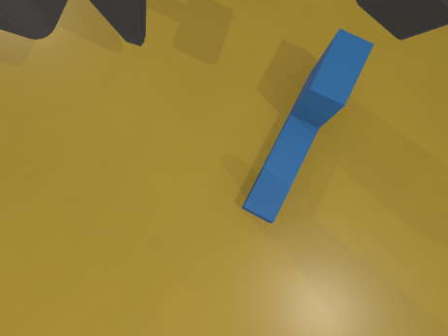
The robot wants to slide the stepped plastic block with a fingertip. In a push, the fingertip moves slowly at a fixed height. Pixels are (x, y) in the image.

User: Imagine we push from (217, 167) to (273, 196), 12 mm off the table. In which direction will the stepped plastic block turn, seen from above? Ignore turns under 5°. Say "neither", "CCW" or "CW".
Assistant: CCW
